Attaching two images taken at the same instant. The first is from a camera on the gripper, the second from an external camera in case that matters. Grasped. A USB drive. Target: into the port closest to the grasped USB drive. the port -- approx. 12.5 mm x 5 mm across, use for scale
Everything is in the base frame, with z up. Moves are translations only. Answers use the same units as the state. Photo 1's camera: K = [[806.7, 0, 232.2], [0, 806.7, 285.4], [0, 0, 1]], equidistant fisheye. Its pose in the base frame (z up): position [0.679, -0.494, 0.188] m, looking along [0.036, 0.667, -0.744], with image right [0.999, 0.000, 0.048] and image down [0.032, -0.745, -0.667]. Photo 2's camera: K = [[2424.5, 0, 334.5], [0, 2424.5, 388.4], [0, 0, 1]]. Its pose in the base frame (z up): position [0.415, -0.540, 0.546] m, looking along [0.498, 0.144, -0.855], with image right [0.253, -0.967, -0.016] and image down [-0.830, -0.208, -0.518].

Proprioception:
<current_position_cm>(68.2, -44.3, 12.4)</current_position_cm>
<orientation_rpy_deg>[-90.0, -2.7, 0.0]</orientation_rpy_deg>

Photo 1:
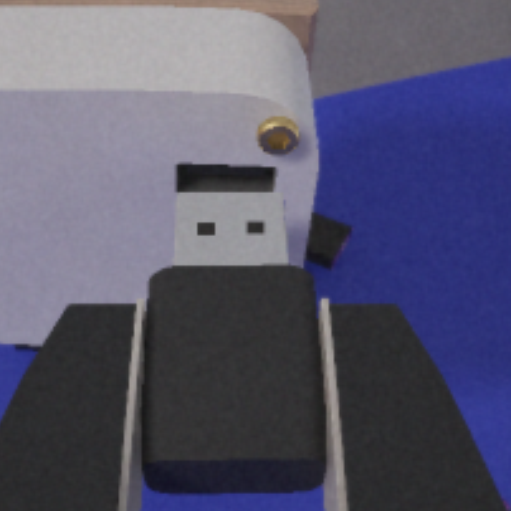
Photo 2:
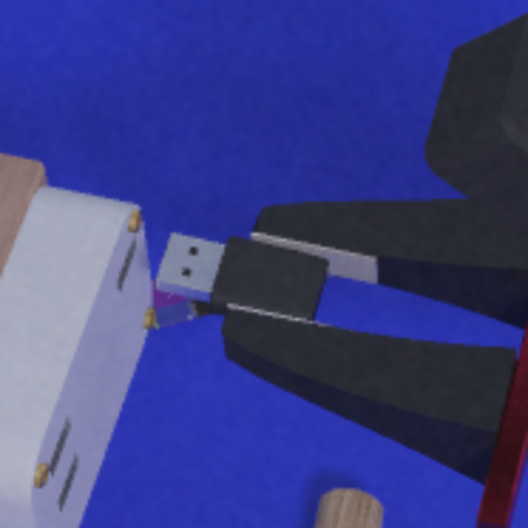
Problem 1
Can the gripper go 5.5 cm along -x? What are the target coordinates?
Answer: (62.7, -44.3, 12.4)
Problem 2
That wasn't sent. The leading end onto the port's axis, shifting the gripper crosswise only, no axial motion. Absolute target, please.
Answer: (68.2, -44.3, 12.0)
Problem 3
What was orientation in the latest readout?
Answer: [-90.0, -2.7, 0.0]
